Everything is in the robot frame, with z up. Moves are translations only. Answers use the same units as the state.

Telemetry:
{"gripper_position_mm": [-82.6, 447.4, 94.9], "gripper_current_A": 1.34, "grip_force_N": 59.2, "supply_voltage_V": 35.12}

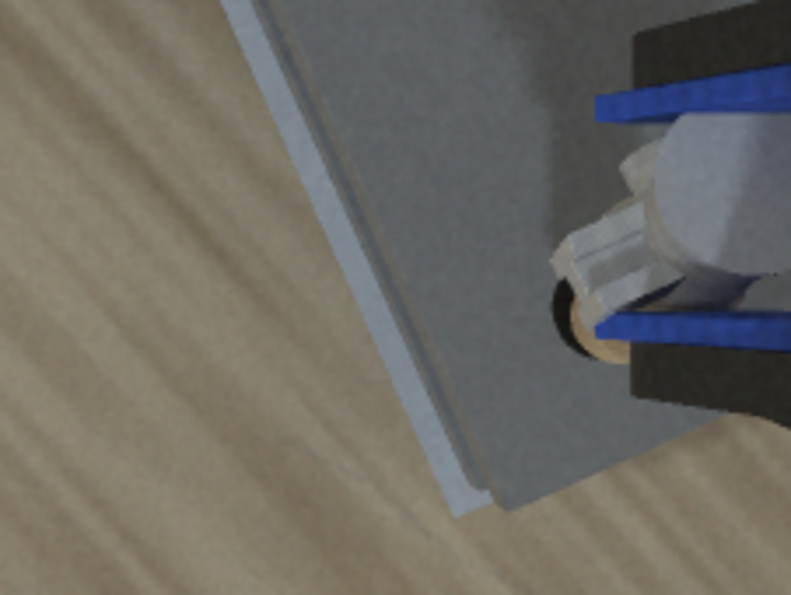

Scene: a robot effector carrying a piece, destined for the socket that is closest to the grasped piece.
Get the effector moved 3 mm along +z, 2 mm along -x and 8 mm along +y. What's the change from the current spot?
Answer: [-2.0, 8.0, 3.0]
